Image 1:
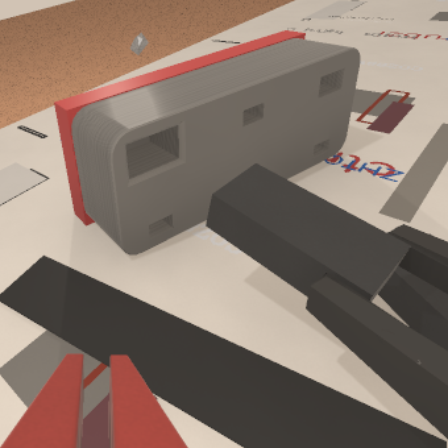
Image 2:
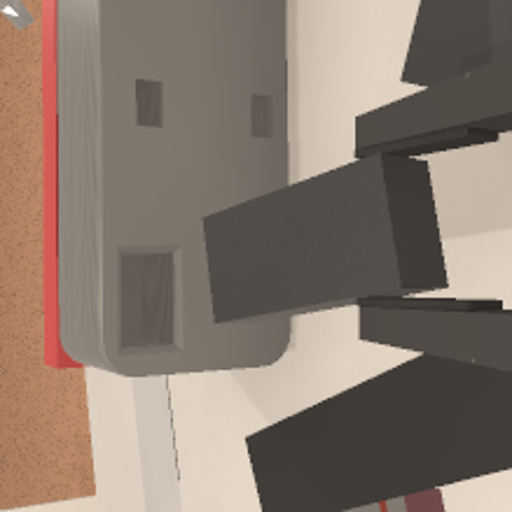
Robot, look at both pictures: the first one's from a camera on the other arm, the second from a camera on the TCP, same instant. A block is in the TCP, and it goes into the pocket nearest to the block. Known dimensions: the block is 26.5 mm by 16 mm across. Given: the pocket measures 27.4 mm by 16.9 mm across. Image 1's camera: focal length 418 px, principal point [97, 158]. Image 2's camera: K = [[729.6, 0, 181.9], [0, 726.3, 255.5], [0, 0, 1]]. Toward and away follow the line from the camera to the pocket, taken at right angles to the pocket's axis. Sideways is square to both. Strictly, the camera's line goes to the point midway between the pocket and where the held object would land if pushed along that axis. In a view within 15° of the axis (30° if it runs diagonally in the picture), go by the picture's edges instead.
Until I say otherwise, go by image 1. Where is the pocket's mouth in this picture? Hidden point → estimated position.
[156, 153]
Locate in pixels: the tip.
[230, 194]
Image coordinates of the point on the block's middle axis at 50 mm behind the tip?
[369, 278]
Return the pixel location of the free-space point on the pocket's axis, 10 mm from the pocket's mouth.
[171, 162]
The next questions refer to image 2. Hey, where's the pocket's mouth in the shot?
[151, 299]
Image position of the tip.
[232, 270]
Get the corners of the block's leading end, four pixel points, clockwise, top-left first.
[202, 217], [249, 221], [261, 321], [214, 323]
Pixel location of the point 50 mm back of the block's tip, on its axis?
[399, 225]
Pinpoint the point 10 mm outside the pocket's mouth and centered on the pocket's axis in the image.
[166, 300]
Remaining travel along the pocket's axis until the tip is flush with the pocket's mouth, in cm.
3.5 cm
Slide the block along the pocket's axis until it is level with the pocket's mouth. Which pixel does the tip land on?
[169, 271]
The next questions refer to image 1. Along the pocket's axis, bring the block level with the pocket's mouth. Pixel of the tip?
[172, 159]
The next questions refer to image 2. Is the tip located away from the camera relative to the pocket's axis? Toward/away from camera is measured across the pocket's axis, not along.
Yes
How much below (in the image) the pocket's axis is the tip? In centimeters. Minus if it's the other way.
-0.8
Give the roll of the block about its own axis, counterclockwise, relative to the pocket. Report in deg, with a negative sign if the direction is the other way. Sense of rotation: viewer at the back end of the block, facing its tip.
0
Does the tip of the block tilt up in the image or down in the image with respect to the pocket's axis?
Down
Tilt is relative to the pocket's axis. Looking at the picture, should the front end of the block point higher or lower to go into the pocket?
higher
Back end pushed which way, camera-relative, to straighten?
Toward the camera.
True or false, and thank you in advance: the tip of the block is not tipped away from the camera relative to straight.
True
